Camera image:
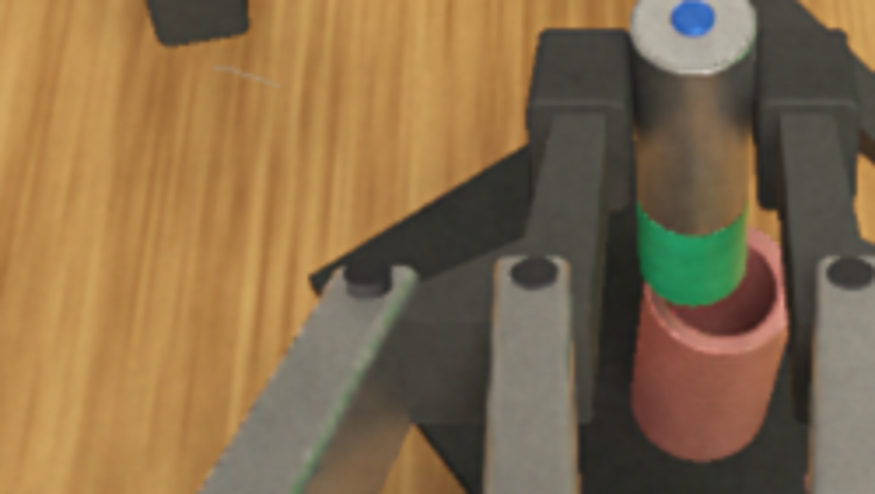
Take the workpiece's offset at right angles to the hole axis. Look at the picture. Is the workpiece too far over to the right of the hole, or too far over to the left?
left

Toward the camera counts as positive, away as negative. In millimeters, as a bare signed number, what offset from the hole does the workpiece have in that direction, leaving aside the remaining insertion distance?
4.2

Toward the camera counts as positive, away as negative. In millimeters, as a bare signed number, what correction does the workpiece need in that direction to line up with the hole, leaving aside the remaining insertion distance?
-4.2

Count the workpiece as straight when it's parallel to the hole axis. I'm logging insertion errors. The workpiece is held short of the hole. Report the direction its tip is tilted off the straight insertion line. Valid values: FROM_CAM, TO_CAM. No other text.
TO_CAM

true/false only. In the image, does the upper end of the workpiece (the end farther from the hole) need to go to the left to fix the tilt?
false
